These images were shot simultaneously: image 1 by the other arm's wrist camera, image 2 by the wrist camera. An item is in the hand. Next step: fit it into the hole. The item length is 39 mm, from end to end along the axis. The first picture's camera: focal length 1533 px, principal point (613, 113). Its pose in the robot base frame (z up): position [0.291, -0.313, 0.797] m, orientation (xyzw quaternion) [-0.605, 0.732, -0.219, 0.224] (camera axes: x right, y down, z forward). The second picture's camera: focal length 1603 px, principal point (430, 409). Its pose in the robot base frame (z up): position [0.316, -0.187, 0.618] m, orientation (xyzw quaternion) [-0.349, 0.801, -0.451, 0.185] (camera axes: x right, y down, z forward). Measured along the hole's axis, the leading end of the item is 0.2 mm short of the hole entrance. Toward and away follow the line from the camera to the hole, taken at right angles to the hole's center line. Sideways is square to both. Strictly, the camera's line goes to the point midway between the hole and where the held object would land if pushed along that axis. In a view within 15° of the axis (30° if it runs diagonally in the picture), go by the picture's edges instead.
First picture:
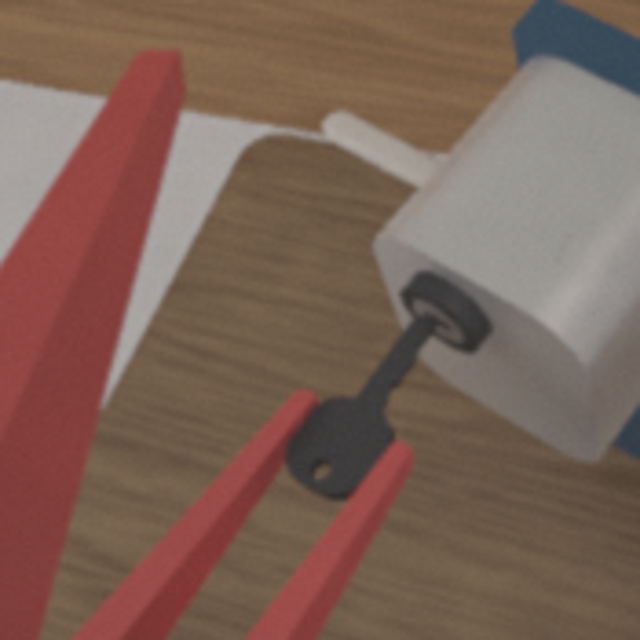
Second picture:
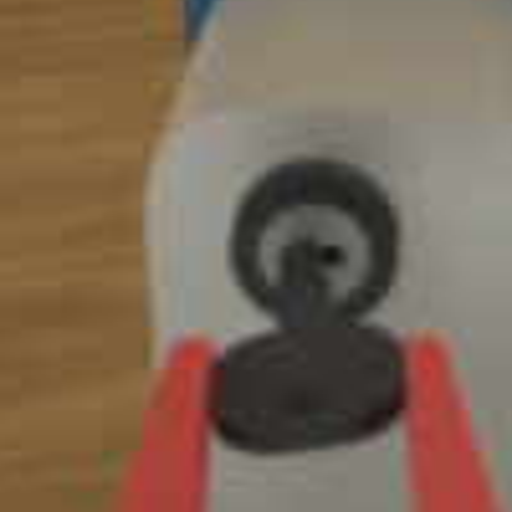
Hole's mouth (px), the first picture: (438, 321)
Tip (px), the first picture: (433, 317)
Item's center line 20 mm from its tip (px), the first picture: (373, 401)
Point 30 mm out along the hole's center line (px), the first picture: (338, 445)
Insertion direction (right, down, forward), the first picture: [0.55, -0.69, 0.46]
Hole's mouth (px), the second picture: (314, 255)
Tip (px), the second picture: (307, 243)
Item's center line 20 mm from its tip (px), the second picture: (307, 332)
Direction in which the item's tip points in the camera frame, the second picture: [-0.07, -0.53, 0.85]
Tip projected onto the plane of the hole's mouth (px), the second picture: (307, 242)
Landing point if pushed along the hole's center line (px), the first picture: (434, 316)

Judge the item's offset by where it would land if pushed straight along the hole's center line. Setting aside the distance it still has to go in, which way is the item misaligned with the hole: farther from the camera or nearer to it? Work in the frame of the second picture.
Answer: Nearer

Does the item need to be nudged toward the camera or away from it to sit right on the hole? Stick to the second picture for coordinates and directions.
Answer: Away from it

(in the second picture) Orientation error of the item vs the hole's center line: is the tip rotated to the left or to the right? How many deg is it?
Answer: 4 deg left

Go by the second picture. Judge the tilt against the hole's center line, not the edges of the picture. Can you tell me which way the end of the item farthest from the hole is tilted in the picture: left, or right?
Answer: Right

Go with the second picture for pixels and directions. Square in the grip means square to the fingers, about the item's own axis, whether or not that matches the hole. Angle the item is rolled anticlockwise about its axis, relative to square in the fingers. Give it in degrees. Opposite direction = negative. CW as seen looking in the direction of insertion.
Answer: +7
